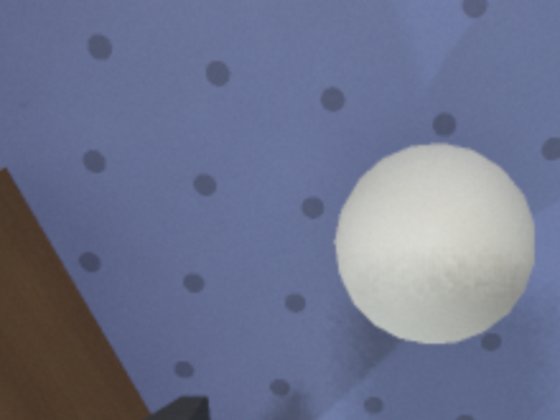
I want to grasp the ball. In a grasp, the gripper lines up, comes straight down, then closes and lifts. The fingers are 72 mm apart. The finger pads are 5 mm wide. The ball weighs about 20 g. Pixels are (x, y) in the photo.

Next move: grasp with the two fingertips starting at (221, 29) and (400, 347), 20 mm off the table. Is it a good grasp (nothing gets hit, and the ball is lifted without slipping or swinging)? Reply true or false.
false
